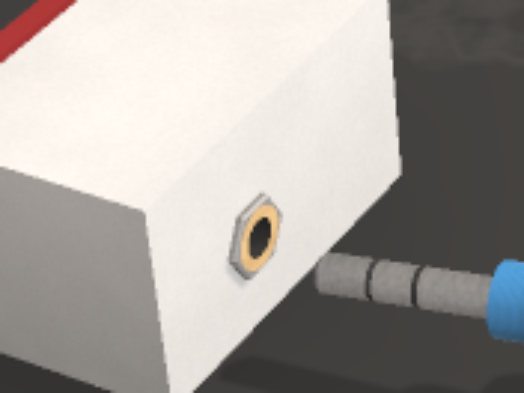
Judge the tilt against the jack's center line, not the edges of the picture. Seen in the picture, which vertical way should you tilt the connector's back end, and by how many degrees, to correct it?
Down, 8°
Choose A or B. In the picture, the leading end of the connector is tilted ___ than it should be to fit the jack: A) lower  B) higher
A
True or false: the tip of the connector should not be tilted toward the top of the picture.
False
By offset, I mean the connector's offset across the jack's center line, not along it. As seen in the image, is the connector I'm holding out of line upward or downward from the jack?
downward
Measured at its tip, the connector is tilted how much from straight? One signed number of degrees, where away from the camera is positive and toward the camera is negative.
-4°
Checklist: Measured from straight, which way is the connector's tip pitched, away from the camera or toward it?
The tip is pitched 4° toward the camera.
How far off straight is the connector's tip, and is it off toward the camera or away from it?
4°, toward the camera
